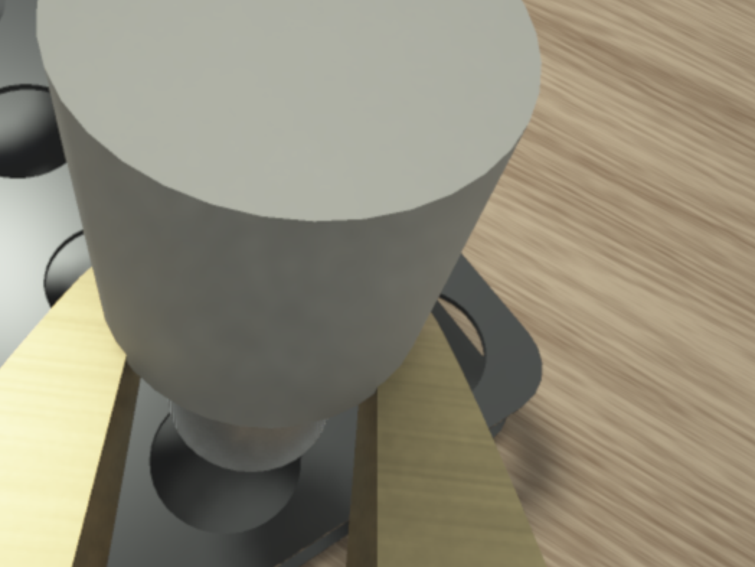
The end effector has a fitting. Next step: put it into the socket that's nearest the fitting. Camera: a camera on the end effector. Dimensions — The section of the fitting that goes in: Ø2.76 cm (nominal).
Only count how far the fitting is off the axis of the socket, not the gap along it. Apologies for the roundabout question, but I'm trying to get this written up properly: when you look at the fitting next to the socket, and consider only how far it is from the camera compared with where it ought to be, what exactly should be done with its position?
Move it closer to the camera

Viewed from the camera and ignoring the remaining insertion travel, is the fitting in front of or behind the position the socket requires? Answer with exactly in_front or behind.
behind

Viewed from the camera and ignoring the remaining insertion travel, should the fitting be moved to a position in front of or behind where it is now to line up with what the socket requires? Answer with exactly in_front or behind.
in_front

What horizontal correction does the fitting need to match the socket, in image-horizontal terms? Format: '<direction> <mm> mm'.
left 3.6 mm

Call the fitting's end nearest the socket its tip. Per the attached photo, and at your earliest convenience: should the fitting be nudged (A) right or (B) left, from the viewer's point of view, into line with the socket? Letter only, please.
B

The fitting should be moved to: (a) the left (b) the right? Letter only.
a
